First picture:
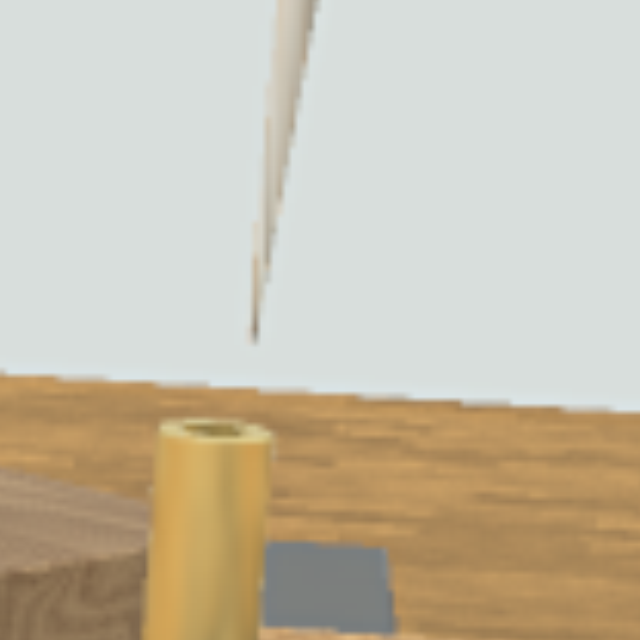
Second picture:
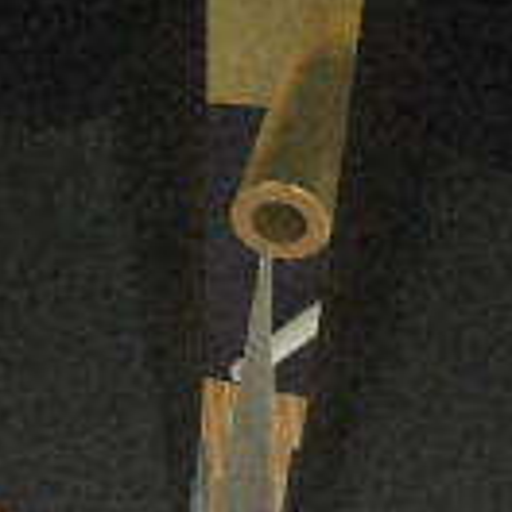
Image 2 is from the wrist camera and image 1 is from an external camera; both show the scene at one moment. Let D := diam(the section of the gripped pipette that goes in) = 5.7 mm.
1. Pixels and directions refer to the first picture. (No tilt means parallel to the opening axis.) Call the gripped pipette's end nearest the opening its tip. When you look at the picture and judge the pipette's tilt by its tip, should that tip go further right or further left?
The tip should go further right.
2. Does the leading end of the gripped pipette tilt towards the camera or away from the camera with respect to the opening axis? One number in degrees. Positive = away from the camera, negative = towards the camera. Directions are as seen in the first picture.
7
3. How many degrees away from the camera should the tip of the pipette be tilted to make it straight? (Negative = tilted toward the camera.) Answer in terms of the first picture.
-7°
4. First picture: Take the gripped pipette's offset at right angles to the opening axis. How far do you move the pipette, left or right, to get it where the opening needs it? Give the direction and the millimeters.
3.8 mm left
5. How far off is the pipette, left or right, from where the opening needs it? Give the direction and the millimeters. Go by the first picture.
3.8 mm right
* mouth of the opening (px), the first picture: (215, 430)
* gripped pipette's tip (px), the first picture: (250, 344)
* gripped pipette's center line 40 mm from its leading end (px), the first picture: (291, 44)
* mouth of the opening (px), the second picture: (279, 223)
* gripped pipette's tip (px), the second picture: (267, 244)
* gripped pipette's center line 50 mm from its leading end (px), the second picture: (248, 466)
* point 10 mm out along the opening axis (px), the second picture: (268, 257)
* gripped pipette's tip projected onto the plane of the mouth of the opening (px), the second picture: (279, 204)
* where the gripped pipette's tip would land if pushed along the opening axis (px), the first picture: (244, 431)
